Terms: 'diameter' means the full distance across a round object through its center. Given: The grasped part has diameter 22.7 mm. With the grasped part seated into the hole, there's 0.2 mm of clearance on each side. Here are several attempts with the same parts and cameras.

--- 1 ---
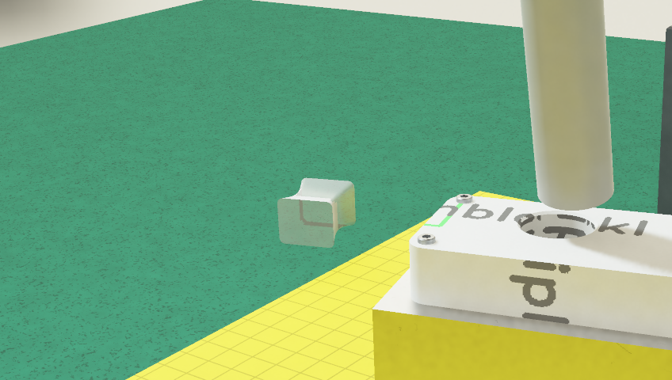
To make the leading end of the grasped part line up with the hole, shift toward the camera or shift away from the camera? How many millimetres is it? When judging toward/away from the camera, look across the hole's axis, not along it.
Away, 7 mm

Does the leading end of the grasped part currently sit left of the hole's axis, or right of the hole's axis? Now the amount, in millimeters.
Right, 5 mm
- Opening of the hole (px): (557, 224)
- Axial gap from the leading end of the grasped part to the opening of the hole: 13 mm

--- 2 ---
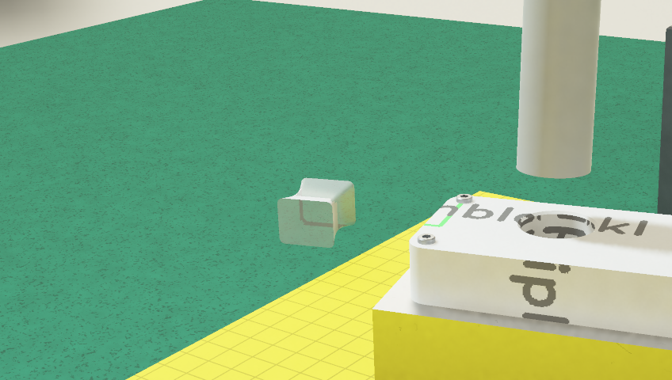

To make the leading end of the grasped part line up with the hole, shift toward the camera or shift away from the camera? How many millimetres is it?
Toward, 1 mm

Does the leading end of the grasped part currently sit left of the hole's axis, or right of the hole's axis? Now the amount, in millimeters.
Left, 2 mm
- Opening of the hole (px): (557, 224)
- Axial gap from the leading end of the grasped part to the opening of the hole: 18 mm

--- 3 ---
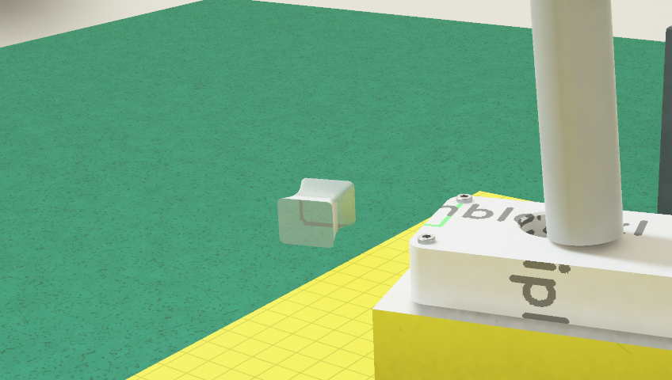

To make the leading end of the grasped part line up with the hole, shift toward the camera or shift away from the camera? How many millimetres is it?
Away, 12 mm

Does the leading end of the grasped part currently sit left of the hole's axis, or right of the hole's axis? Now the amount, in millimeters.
Right, 8 mm
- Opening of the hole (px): (557, 224)
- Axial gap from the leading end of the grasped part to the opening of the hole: 2 mm

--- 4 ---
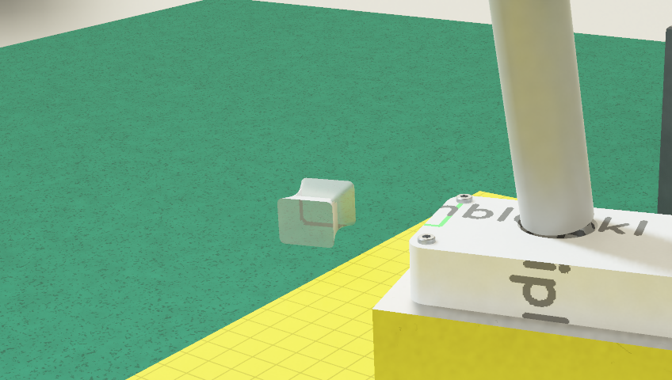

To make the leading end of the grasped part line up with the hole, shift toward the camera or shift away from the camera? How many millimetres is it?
0 mm

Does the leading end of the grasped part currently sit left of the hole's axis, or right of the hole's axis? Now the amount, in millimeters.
0 mm
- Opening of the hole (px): (557, 224)
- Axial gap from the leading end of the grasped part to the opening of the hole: 2 mm

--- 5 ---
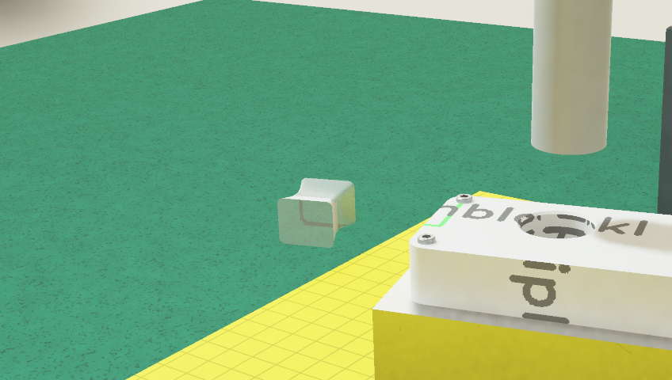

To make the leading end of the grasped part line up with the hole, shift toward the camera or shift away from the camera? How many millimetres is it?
Toward, 2 mm

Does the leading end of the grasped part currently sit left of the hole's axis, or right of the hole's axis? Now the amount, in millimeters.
Right, 3 mm
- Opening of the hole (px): (557, 224)
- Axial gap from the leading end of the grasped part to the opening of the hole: 26 mm

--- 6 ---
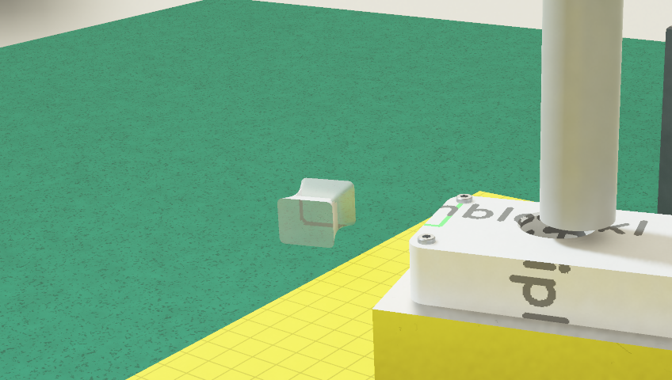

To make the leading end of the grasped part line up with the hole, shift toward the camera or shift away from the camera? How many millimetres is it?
Away, 9 mm

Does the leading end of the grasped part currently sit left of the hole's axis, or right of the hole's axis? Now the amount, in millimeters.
Right, 6 mm
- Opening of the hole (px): (557, 224)
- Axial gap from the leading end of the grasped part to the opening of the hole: 6 mm
